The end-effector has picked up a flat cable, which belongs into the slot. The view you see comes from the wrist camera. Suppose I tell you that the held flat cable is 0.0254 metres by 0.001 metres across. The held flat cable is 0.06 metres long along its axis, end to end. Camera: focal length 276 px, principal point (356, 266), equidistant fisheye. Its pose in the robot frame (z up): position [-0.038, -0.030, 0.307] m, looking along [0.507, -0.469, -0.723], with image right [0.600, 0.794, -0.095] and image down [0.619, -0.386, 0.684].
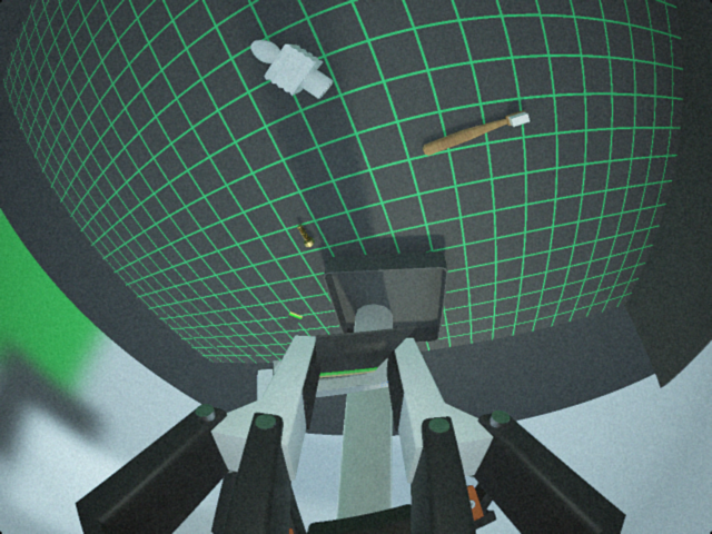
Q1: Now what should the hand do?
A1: Tilt the flat cable's rear end 4 degrees to the left and 5 degrees toward the top of the picture, pivoting on its leading end. Shift the flat cable 2.8 mm to the left and 1.4 mm toward the top of the picture. Then push it straight in.

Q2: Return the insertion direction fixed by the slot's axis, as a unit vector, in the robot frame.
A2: [0.74, -0.65, -0.16]

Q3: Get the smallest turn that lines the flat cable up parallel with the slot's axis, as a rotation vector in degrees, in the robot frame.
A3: [-2, -4, 4]

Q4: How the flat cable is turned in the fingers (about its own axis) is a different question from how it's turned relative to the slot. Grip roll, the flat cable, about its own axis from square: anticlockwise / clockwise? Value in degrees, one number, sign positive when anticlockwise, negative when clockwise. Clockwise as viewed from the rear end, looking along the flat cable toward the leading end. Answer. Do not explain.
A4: 9
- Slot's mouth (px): (339, 376)
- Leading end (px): (346, 374)
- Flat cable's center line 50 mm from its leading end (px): (361, 343)
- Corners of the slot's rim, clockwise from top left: (312, 377), (366, 370), (366, 373), (313, 380)
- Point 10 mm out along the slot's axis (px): (339, 370)
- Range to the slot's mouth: 13.5 cm
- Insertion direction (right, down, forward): [-0.06, 0.60, 0.80]

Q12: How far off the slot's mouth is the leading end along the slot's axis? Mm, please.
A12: Hard to tell when looking along the axis: about 0 to 14 mm. A look from the side would settle it.
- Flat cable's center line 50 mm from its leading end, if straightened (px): (350, 329)
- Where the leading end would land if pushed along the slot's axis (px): (345, 379)
